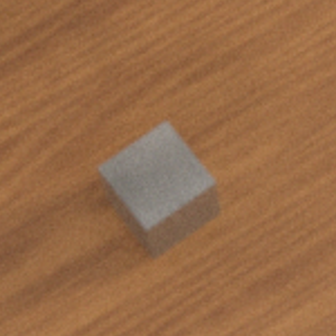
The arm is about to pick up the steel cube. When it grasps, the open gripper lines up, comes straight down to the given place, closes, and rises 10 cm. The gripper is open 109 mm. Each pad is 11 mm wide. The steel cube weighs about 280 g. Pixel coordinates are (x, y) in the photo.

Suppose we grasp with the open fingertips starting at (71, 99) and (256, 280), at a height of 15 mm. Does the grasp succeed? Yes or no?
Yes
